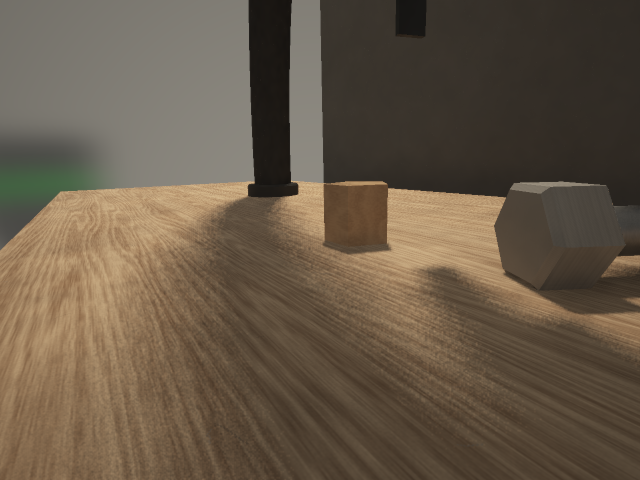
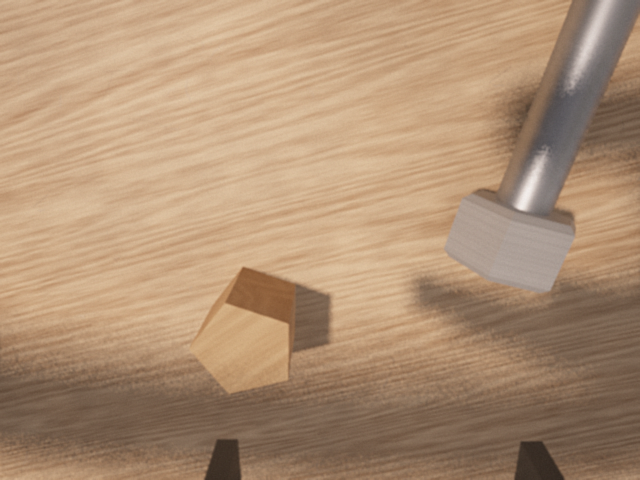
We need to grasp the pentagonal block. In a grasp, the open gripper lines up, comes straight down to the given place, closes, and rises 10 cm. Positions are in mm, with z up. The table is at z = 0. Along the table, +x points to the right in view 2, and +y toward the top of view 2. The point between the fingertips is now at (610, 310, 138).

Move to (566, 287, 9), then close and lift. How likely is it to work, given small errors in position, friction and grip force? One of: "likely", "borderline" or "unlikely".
borderline
